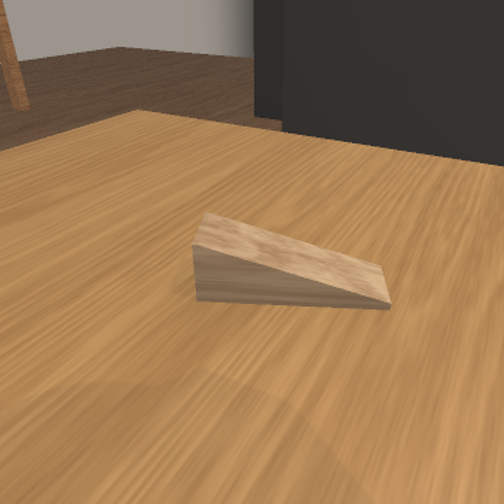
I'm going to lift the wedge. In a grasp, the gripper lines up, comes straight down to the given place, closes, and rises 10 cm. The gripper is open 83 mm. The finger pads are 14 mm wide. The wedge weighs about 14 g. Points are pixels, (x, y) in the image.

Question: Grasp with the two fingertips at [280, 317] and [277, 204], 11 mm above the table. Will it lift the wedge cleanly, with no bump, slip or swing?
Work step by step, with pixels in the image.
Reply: Way in: clear.
The fingers overlap it by 7 mm from their tips.
Width at the pads: 25 mm
Once gripped, the pads press on it head-on.
Weight: about 14 g
Center of mass: [269, 266], 3 mm horizontally from the middle of where it's gripped
The pads can hold that.
Answer: Yes
